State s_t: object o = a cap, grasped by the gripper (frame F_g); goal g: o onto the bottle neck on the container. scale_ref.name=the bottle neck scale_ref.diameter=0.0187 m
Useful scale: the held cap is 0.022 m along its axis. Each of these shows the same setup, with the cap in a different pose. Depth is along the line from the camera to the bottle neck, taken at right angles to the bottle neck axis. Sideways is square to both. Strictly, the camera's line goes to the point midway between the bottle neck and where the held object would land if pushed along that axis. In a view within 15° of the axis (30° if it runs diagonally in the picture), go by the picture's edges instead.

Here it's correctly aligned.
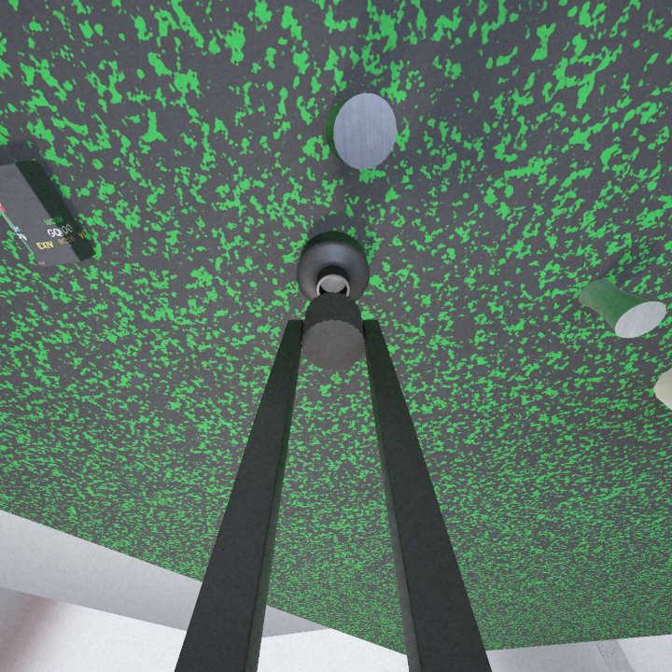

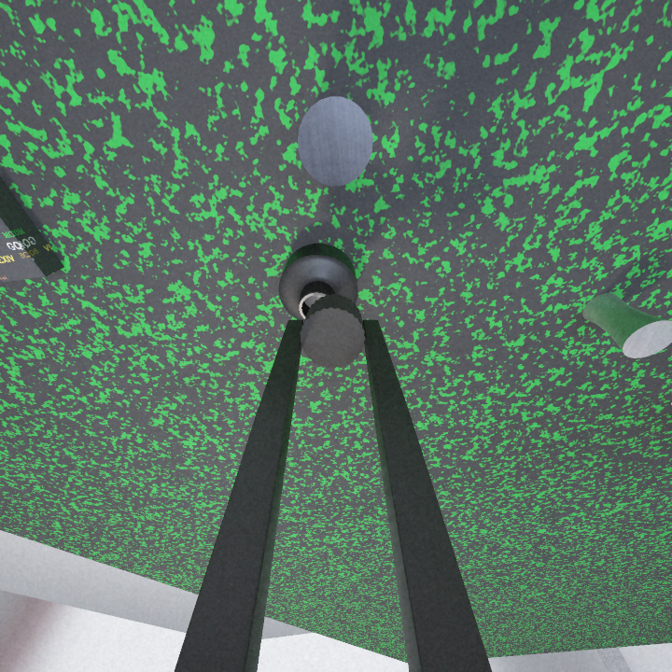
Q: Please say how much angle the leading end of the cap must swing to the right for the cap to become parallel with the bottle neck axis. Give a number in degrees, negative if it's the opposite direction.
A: -3

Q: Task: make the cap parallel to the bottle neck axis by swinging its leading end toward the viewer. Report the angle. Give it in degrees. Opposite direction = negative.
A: 15

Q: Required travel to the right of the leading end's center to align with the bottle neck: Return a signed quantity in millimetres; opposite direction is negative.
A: -8

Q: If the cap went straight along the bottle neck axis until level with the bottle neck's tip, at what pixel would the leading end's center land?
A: (334, 309)

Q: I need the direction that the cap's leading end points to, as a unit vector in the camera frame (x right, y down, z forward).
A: [0.03, -0.35, 0.94]

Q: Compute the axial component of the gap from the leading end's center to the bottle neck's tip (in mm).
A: 11

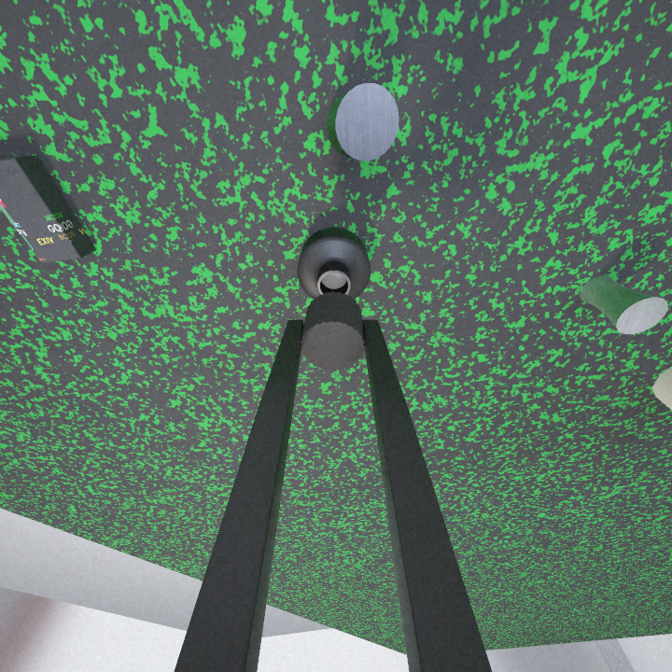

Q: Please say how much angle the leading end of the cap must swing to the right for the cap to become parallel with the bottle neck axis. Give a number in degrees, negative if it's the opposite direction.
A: -2

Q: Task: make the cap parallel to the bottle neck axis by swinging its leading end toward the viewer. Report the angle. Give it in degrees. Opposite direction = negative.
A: -2

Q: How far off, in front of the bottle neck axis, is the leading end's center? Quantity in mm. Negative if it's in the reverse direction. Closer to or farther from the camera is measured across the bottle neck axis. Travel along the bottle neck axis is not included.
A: -2

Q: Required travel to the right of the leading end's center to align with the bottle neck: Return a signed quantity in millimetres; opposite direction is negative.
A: 0

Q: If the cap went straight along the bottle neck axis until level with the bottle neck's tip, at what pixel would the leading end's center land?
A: (333, 288)

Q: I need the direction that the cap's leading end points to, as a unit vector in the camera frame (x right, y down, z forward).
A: [0.03, -0.60, 0.80]

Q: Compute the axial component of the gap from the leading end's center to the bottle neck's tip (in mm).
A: 28

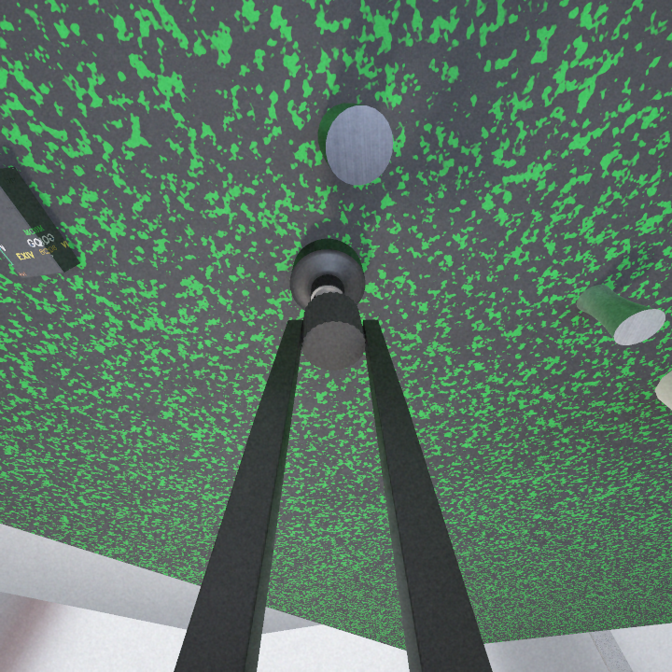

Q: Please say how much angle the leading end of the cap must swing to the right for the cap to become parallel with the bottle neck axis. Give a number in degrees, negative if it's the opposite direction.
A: 2

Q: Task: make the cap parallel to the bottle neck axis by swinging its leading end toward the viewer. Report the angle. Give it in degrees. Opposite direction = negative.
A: -1

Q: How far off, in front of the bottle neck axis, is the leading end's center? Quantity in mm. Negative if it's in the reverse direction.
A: 3

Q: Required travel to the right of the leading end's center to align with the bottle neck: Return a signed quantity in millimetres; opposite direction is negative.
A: -2

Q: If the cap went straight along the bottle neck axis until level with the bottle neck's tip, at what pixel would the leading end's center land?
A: (331, 296)

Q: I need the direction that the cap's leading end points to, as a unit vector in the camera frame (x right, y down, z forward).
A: [-0.05, -0.60, 0.80]

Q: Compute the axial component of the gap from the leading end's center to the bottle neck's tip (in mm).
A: 19

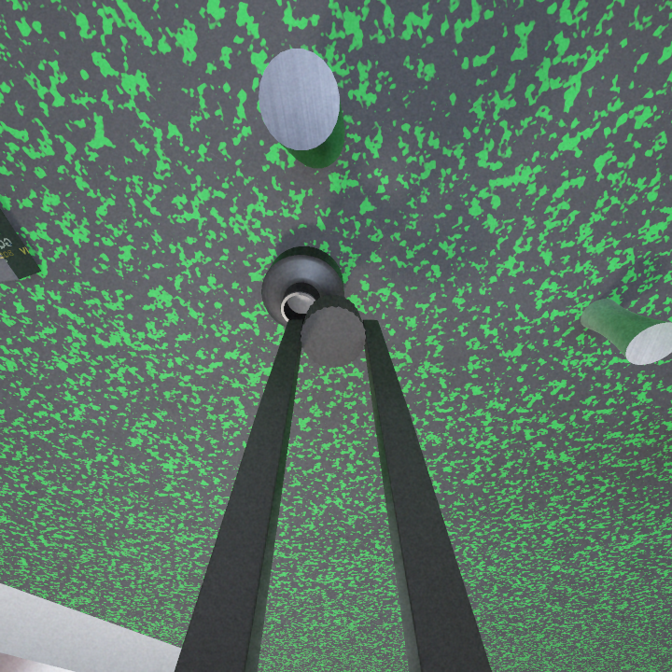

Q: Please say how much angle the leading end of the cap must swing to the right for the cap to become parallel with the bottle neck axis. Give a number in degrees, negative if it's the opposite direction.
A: -1

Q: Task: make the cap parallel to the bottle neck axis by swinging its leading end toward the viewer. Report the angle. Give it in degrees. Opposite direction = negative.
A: 11

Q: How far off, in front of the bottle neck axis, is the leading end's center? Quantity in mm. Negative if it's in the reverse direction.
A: -2

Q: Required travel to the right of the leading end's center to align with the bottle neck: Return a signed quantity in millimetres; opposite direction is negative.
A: -16

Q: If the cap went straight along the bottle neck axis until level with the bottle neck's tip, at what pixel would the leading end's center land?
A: (332, 317)

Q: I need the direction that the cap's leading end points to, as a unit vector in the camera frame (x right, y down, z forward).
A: [-0.01, -0.32, 0.95]

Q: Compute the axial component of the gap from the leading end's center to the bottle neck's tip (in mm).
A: 4

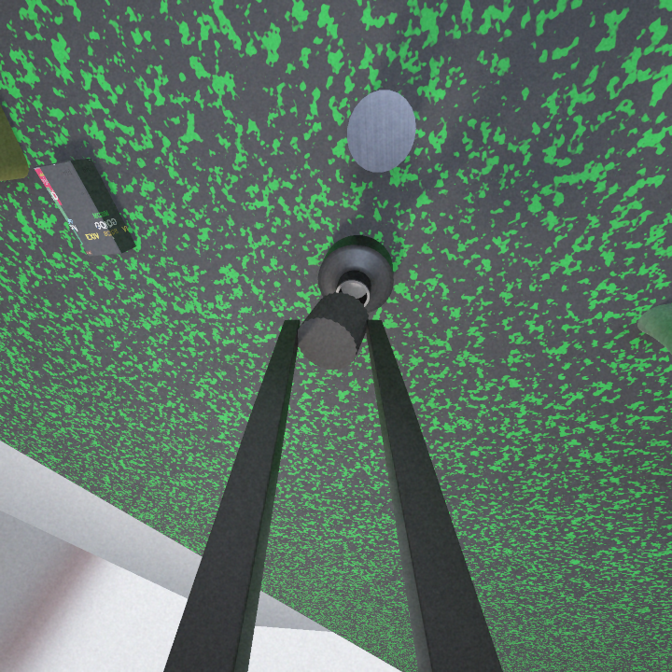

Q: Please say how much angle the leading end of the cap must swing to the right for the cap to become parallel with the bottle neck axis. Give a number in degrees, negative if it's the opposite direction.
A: -10

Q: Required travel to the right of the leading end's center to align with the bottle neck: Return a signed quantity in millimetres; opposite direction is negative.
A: 3

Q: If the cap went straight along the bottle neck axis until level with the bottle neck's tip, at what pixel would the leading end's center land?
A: (346, 295)

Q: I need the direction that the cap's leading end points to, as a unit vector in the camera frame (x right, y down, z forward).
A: [0.31, -0.54, 0.78]

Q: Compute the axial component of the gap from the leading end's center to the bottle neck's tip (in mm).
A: 21

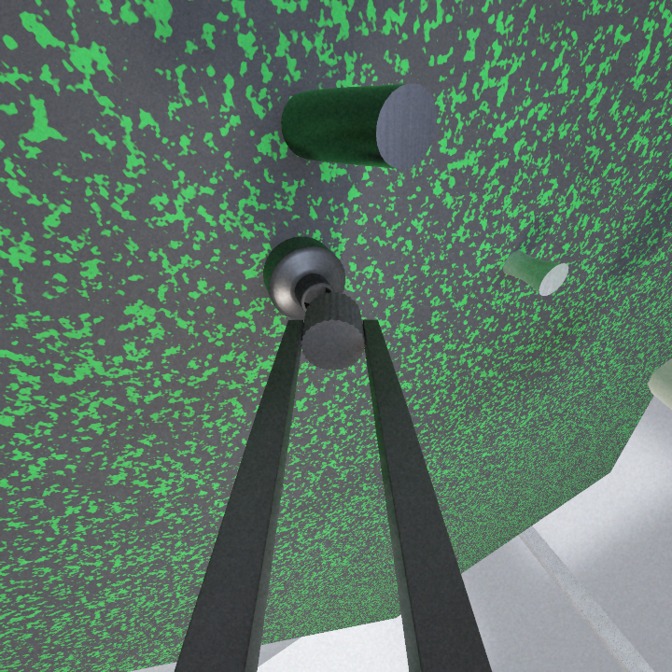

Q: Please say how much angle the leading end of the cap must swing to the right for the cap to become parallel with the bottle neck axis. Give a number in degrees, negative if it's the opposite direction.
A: -18

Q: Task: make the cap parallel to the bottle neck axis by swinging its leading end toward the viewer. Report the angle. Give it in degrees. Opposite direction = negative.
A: 11

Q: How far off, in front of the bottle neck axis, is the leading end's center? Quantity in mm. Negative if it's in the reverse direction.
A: -2

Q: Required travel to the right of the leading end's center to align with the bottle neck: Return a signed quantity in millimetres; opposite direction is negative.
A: -1

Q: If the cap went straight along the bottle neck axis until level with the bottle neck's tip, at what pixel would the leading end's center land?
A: (322, 302)

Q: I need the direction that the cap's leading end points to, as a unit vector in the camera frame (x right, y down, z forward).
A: [0.00, -0.58, 0.82]

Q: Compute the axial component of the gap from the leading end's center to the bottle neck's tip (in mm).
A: 14

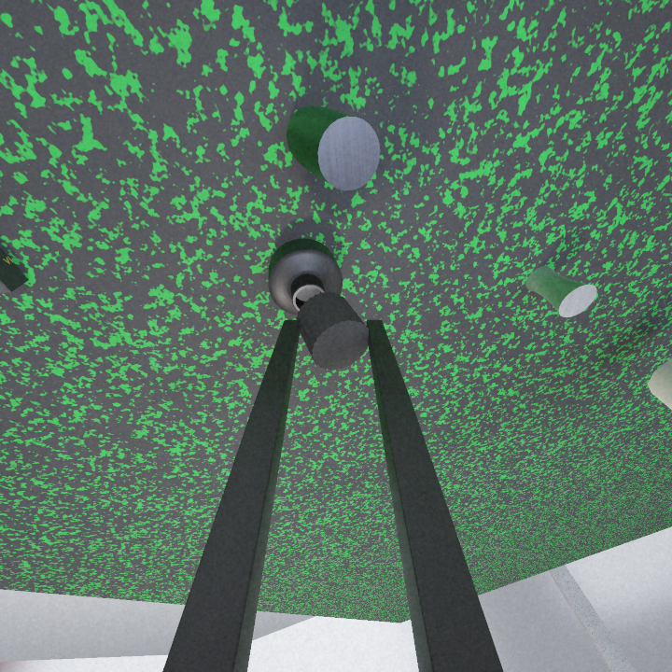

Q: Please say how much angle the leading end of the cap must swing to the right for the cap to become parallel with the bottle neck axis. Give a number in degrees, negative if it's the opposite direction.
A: 11

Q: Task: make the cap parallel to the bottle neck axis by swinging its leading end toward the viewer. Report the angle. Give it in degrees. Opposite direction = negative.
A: -4

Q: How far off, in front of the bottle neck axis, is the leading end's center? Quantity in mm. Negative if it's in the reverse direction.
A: 4

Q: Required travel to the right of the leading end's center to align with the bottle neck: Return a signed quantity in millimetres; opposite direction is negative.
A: -5

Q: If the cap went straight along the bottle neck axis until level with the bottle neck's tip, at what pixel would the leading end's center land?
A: (316, 291)

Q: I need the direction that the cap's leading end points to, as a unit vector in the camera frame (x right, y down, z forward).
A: [-0.36, -0.58, 0.73]

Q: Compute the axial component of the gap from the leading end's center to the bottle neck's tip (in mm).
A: 24
